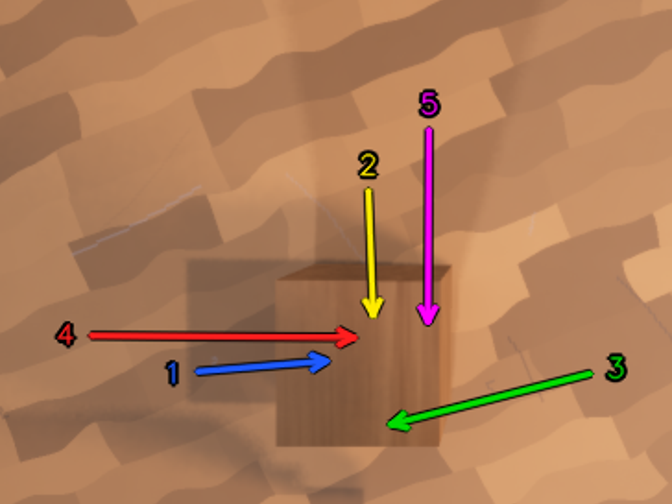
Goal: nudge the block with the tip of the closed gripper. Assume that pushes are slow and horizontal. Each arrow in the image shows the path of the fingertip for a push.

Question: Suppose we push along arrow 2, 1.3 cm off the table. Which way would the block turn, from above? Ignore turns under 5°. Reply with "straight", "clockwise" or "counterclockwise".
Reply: straight
